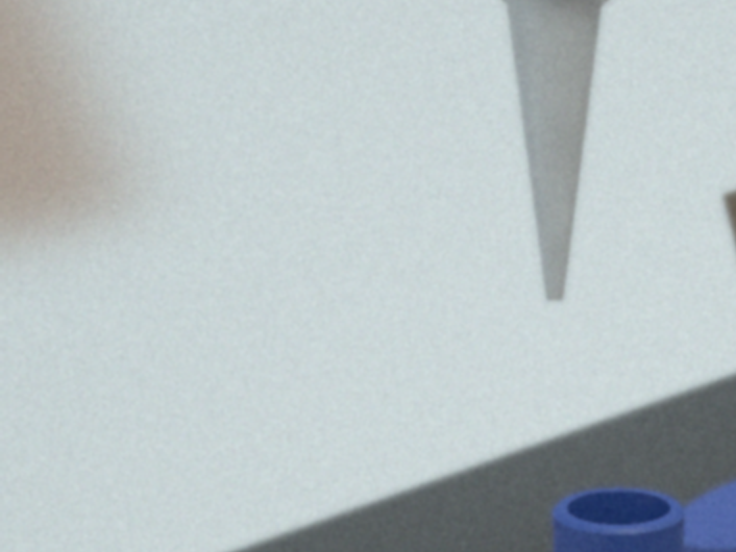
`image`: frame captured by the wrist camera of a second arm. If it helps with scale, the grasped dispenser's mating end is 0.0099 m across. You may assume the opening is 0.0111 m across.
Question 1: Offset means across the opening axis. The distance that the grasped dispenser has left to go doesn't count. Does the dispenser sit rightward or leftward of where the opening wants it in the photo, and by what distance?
Leftward, 6.7 mm

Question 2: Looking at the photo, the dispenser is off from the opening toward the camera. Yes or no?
No

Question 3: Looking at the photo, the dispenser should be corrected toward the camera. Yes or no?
Yes

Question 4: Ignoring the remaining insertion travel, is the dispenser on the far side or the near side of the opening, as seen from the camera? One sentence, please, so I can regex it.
It is on the far side.
